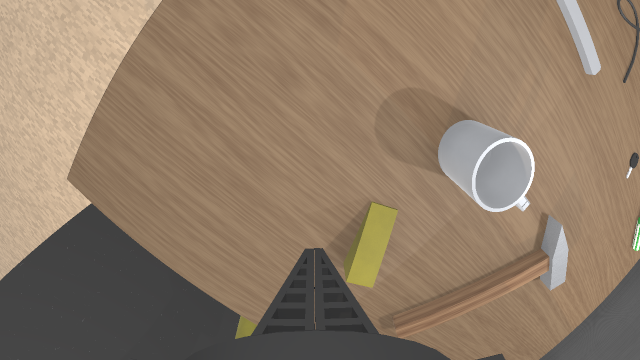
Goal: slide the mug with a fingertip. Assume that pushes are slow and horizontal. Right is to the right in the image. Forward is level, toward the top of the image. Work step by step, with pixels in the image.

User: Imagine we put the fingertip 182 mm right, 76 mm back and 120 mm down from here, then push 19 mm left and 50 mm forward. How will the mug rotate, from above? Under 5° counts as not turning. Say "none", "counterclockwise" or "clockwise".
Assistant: Center of mass: [484, 164]
Path: [493, 241] to [488, 196]
Looking along the push, its line passes 17 mm left of the center of mass.
Pushing on the left turns it clockwise.
Answer: clockwise
